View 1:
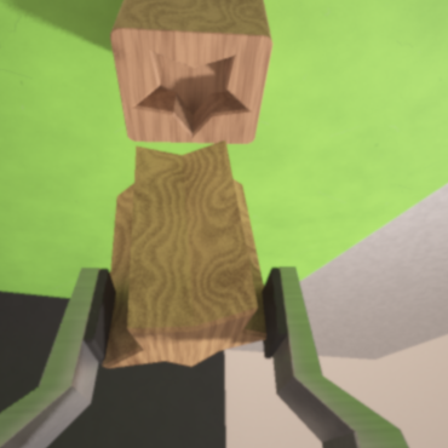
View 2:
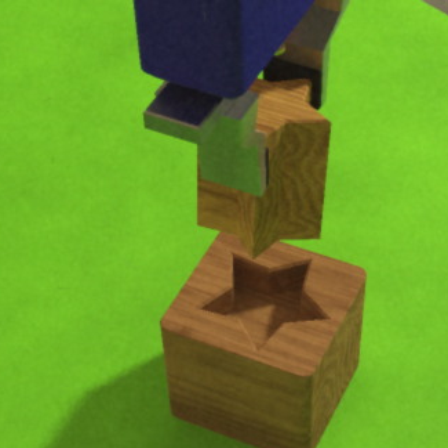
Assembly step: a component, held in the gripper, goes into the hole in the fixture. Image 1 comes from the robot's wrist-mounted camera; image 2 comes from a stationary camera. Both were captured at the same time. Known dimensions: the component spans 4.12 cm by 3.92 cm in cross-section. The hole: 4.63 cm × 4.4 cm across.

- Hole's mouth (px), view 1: (192, 95)
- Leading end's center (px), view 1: (181, 176)
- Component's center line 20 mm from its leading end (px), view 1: (185, 236)
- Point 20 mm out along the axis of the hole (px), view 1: (190, 133)
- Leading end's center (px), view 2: (260, 221)
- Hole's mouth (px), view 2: (265, 296)
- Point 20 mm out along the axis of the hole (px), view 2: (264, 258)
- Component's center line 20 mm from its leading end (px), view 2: (263, 171)
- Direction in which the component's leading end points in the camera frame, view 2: [-0.05, 0.69, 0.72]
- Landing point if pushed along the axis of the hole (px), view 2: (262, 299)
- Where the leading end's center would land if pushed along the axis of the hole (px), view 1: (188, 94)
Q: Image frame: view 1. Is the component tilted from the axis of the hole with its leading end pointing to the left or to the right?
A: Left
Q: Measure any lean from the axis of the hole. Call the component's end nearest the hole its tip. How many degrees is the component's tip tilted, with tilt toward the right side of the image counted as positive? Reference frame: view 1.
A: -7°
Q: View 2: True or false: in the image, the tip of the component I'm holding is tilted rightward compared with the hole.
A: False
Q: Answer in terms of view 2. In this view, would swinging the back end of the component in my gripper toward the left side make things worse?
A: No
